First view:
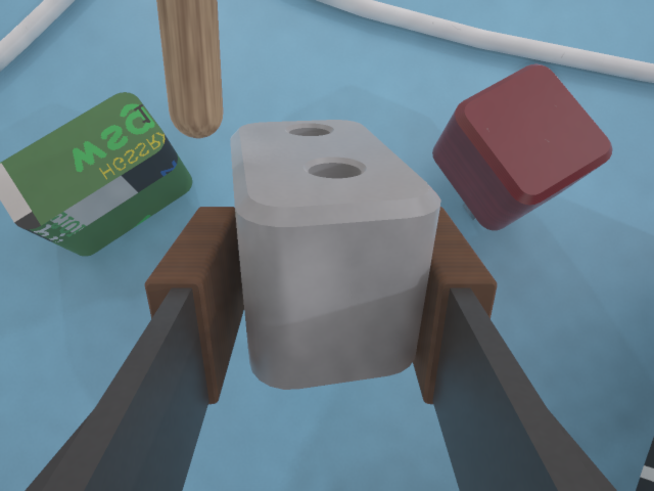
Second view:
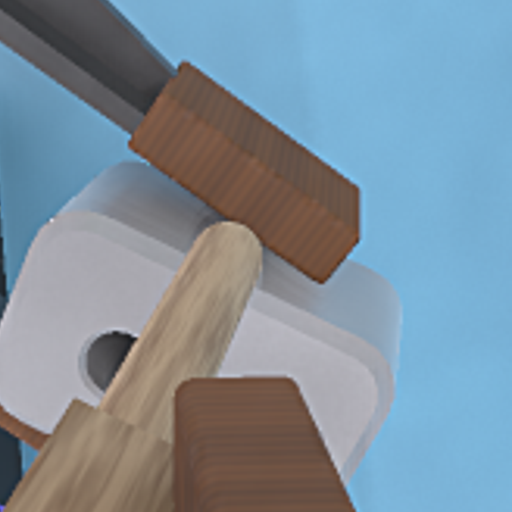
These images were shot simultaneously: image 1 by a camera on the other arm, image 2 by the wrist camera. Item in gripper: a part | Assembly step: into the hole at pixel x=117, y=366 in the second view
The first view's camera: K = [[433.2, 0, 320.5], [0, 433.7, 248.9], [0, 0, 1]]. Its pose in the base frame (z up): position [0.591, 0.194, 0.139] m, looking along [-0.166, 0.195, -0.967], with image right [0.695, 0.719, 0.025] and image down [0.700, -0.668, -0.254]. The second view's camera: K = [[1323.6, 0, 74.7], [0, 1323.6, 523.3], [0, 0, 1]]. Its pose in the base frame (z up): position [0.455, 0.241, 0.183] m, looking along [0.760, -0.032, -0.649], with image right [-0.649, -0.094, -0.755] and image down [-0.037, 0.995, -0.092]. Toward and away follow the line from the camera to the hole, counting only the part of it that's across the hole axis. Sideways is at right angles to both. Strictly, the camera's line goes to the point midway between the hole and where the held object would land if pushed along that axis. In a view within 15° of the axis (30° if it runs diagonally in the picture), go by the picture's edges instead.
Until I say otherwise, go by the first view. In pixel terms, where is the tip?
(198, 137)
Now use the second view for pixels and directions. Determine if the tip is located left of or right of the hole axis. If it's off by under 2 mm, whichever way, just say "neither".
Right
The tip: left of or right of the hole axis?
Right
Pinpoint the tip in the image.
(232, 248)
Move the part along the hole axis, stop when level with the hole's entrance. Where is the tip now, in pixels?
(236, 239)
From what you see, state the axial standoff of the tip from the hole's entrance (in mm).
3.7 mm
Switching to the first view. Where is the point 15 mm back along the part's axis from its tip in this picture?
(189, 26)
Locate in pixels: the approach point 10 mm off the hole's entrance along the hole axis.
(336, 98)
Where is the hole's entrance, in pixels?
(334, 167)
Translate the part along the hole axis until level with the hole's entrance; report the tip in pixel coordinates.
(201, 160)
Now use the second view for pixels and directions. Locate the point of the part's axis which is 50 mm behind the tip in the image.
(132, 445)
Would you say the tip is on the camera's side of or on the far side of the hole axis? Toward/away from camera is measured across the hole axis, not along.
Camera's side
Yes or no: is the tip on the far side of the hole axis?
No
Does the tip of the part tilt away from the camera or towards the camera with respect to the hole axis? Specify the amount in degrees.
Towards, 2°
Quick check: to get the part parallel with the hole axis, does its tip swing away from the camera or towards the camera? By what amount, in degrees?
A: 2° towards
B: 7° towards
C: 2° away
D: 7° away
C
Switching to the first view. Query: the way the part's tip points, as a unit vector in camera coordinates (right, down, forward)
[-0.05, 0.87, 0.48]
